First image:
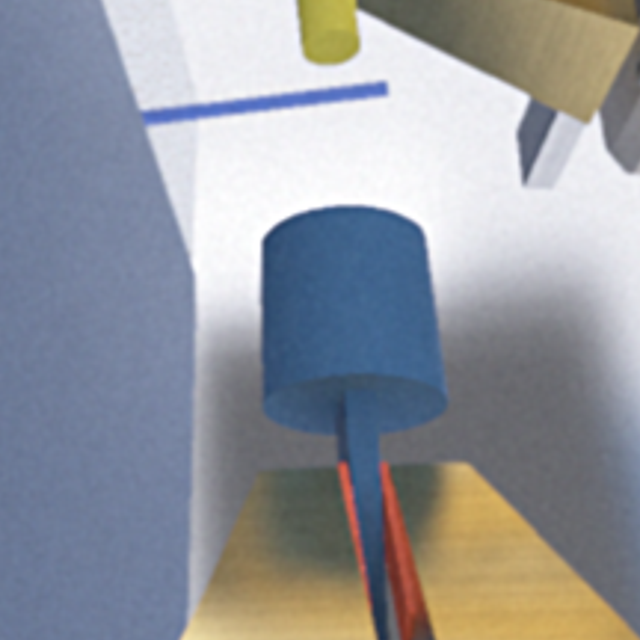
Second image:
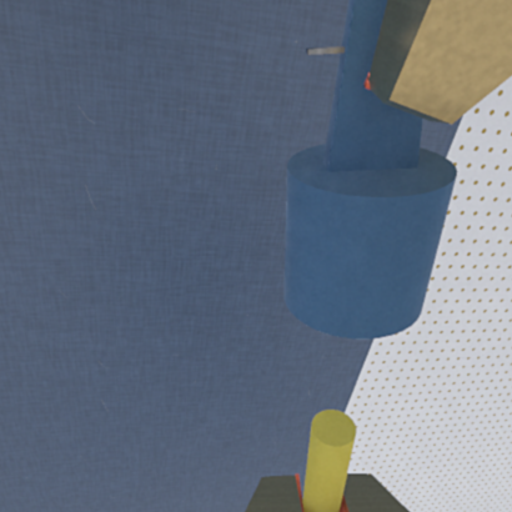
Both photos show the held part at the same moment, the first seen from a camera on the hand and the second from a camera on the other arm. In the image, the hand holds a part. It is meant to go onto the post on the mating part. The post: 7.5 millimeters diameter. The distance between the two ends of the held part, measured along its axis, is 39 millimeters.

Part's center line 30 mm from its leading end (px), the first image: (364, 539)

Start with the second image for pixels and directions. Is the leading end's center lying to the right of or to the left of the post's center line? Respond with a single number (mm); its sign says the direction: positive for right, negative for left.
-0.6

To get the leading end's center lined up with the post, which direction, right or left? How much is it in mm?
Right, 0.6 mm
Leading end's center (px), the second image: (351, 297)
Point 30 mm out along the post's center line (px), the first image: (361, 273)
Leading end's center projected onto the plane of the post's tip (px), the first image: (318, 49)
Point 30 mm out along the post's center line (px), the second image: (358, 281)
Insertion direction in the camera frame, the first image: [-0.03, -0.81, 0.59]
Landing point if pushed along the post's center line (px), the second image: (331, 419)

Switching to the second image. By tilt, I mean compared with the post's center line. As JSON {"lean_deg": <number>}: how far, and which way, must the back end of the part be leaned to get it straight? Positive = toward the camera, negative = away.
{"lean_deg": 2}

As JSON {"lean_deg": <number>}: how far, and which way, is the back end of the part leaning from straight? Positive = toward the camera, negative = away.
{"lean_deg": -2}
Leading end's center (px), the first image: (342, 242)

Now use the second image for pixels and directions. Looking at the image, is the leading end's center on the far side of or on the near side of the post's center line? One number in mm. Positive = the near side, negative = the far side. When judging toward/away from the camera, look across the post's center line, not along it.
-1.5

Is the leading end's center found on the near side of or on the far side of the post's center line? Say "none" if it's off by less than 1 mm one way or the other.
Far side
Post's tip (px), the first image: (331, 48)
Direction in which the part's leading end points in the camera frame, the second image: [0.04, 0.80, 0.60]
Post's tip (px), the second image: (333, 427)
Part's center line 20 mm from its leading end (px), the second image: (371, 144)

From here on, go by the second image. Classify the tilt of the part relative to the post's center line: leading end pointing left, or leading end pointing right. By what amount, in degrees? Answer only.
Right, 1°
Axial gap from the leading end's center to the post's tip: 26.3 mm
